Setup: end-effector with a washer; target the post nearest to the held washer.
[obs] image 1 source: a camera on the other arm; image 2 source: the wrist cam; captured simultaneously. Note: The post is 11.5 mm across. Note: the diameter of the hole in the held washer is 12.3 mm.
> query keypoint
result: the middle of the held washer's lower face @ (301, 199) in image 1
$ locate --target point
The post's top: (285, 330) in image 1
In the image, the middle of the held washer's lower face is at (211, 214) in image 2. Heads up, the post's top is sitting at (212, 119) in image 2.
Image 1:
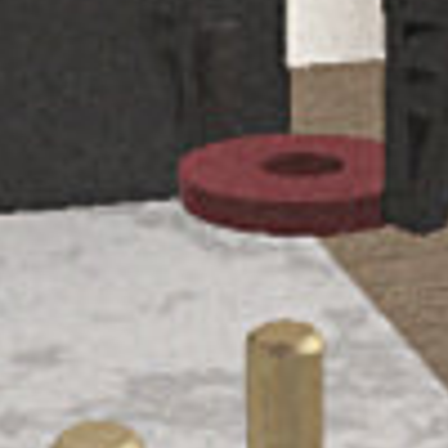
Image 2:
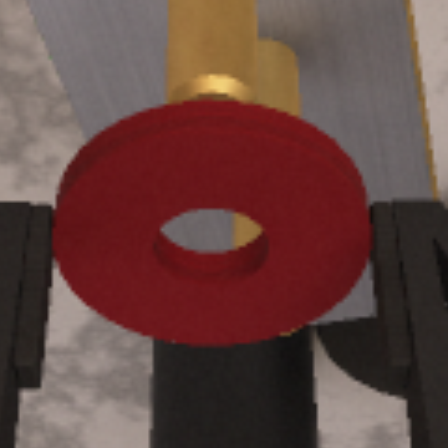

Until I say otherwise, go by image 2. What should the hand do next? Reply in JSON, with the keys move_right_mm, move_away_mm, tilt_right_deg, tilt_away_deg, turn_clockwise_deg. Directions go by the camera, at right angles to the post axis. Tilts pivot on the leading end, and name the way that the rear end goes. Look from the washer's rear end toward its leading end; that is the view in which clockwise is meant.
{"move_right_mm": 0.2, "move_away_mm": 3.4, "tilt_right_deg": 0, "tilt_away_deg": 1, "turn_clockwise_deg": 0}
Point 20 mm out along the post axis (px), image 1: (284, 195)
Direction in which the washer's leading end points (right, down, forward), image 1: [0.03, 0.97, 0.22]
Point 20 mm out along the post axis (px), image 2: (213, 244)
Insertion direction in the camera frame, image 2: [0.01, -0.76, 0.65]
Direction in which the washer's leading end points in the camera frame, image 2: [0.01, -0.75, 0.66]
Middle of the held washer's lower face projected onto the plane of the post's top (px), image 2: (210, 98)
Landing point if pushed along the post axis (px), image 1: (302, 323)

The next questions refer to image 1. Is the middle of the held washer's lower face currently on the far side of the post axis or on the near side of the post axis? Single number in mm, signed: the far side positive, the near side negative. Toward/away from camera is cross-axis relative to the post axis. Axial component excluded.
2

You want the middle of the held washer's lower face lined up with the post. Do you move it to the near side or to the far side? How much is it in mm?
2 mm to the near side
